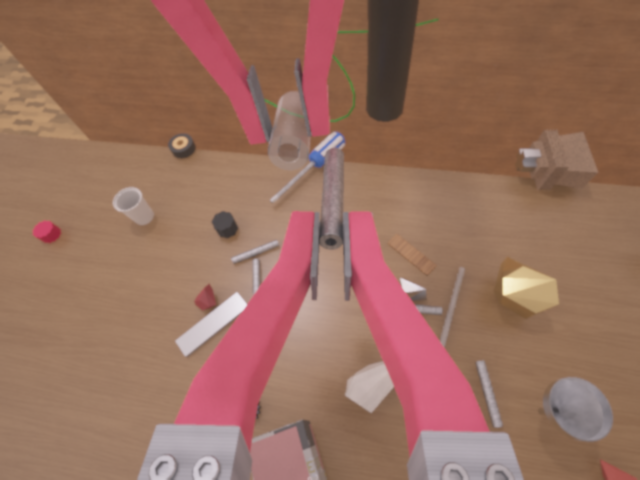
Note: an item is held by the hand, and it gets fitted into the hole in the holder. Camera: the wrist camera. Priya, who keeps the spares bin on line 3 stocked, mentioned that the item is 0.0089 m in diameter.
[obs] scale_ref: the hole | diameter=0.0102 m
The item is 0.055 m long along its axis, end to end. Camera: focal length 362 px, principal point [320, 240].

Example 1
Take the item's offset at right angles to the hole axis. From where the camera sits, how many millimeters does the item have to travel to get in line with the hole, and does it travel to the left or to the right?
21.6 mm, to the left
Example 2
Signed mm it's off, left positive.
-21.6 mm
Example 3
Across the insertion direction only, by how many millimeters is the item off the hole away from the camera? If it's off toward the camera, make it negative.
-2.7 mm
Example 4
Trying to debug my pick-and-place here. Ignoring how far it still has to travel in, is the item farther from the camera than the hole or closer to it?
Closer
